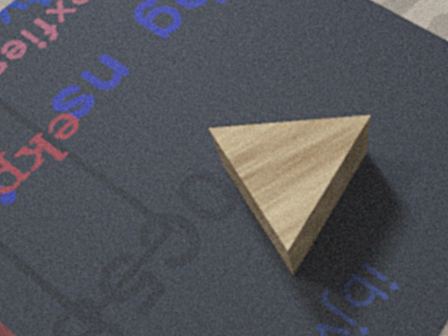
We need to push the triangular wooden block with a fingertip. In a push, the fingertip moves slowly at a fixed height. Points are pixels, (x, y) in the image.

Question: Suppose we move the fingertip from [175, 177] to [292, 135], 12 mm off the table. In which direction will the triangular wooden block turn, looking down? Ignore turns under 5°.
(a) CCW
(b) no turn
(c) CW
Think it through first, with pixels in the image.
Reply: In the image, it goes mostly right.
The center of mass is at [292, 179].
The push's line passes above the center of mass.
Pushing right, above the center of mass, turns it clockwise.
Answer: c
